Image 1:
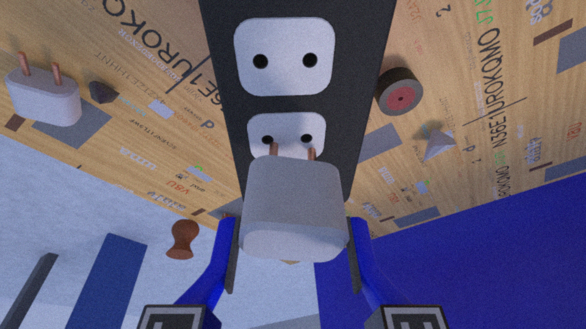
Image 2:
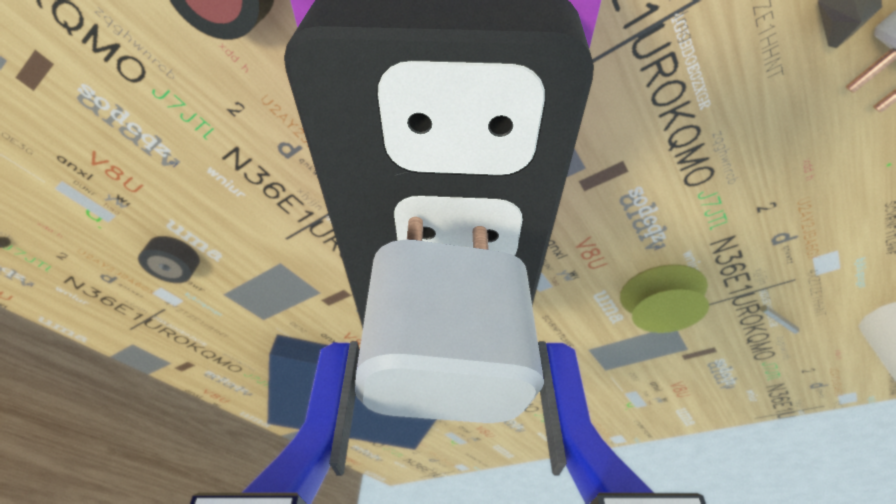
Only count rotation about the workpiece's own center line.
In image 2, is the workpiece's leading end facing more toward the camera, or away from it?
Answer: away
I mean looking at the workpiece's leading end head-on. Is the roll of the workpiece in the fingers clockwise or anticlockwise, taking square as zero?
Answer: anticlockwise
